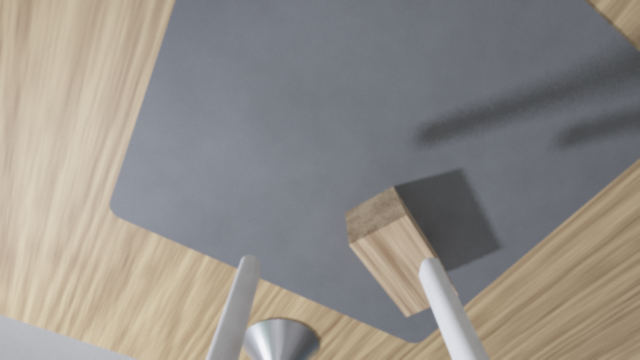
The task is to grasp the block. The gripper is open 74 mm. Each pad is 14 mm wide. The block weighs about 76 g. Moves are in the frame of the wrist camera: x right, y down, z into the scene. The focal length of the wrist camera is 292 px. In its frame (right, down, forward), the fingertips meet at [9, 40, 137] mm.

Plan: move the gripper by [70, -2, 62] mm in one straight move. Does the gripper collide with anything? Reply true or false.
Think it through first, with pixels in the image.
Path of the gripper's tip: [339, 265] to [436, 235]
Height above the table: 83 mm to 27 mm
After 75 mm, a finger hits the block at [354, 242].
Answer: true
